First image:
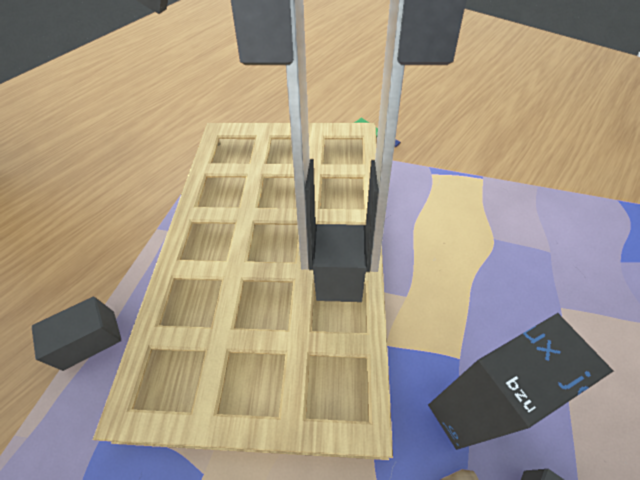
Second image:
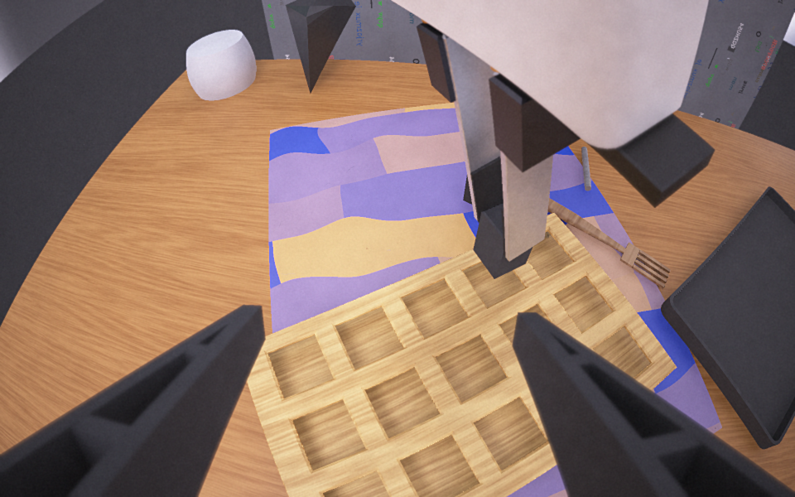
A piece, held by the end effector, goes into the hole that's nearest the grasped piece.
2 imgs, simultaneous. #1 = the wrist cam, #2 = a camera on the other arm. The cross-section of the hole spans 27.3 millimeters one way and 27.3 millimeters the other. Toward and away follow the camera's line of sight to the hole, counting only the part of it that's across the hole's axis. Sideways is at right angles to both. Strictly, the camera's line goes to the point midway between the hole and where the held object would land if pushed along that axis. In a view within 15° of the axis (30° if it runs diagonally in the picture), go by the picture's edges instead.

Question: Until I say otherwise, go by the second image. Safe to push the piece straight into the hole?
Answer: Yes. It's lined up and straight, so push it straight in.
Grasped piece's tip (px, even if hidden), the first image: [339, 282]
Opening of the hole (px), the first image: [339, 305]
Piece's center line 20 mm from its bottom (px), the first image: [339, 259]
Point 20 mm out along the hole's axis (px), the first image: [339, 287]
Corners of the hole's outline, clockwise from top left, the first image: [314, 280], [366, 282], [367, 332], [311, 330]
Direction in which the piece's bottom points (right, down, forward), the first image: [0.04, 0.57, 0.82]
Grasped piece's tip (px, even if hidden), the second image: [499, 257]
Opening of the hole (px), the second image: [494, 277]
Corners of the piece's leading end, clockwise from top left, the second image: [474, 251], [503, 238], [523, 264], [494, 278]
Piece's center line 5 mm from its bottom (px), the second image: [501, 252]
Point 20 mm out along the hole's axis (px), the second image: [501, 257]
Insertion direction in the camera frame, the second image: [0.02, 0.60, 0.80]
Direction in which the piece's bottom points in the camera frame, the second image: [0.03, 0.60, 0.80]
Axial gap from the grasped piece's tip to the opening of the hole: 21.4 mm
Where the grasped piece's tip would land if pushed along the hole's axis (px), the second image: [492, 279]
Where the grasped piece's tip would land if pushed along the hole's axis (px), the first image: [339, 301]

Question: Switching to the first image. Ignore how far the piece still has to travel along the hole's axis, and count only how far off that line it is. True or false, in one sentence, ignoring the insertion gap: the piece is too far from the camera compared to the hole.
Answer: True, it is too far from the camera.

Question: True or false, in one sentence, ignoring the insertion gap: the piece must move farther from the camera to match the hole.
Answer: False, it must not move farther from the camera.
